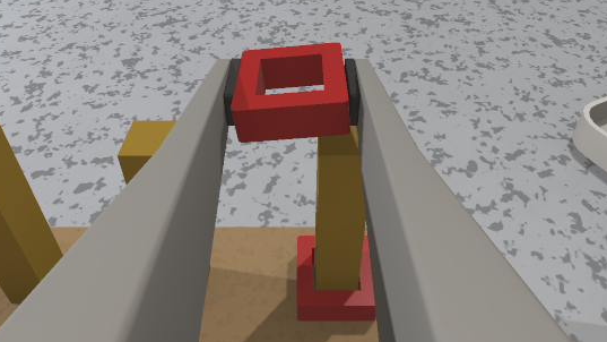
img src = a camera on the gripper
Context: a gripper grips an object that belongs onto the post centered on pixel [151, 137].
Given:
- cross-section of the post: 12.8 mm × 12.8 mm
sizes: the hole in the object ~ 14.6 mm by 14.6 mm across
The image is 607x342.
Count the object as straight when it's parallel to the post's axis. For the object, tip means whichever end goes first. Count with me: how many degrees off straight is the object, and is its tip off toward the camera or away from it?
2 degrees, toward the camera.

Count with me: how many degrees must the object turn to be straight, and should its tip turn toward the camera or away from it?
2 degrees, away from the camera.

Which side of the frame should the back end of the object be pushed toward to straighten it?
Right

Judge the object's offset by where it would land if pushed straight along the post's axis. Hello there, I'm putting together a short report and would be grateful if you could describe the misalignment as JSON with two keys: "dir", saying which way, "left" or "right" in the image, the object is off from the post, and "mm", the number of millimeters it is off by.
{"dir": "right", "mm": 34.5}

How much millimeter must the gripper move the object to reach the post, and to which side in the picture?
34.5 mm to the left

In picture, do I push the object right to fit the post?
No
